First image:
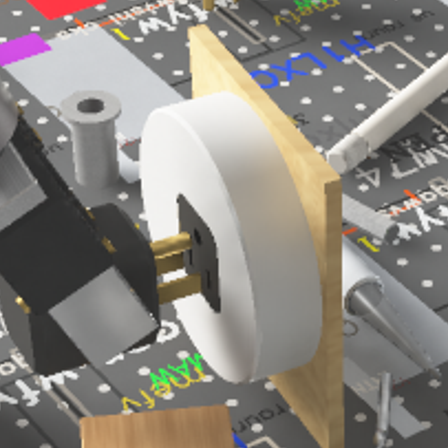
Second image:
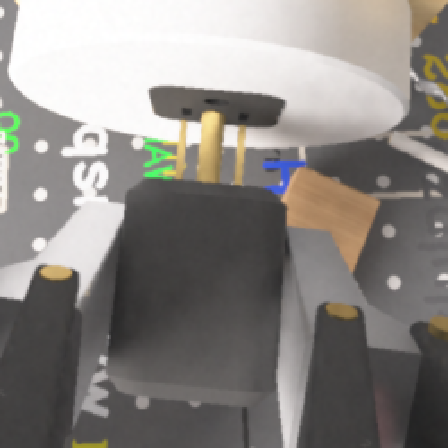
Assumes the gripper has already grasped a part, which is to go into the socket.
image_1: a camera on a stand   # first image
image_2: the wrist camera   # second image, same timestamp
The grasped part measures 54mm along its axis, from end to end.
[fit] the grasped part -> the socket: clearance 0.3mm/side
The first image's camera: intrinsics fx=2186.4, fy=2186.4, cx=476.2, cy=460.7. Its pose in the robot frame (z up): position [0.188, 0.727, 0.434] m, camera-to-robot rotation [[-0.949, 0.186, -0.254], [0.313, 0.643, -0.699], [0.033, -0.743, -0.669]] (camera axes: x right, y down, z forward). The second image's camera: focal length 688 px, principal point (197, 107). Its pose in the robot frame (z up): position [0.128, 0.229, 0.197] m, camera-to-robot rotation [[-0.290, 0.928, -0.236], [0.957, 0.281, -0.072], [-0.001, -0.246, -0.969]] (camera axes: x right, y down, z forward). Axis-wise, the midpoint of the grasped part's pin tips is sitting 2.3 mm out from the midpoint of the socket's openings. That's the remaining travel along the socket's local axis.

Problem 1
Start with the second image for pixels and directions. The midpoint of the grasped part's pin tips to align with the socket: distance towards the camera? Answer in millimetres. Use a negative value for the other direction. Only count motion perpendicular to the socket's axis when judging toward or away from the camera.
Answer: 0.0
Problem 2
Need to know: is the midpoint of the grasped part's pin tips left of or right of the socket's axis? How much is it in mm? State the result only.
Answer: Left, 0.2 mm
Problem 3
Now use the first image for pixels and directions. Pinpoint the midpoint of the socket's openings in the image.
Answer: (198, 254)
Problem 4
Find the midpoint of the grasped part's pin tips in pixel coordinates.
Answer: (191, 255)
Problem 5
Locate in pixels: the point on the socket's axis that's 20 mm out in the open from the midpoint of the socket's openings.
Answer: (134, 273)
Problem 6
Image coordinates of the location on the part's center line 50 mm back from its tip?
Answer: (26, 304)
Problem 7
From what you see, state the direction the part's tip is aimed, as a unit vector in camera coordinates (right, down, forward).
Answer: [0.87, -0.31, 0.39]
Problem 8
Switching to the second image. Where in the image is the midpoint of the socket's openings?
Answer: (215, 108)
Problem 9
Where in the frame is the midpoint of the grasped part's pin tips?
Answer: (213, 119)
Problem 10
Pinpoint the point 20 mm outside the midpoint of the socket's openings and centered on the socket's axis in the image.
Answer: (207, 202)
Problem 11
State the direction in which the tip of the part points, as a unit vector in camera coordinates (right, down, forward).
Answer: [0.09, -0.96, 0.25]
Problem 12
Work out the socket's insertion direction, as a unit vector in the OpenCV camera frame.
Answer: [0.10, -0.96, 0.25]
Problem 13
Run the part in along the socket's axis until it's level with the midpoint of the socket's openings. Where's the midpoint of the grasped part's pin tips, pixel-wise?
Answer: (214, 108)
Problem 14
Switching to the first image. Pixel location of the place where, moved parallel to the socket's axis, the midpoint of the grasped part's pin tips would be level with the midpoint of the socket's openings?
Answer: (198, 253)
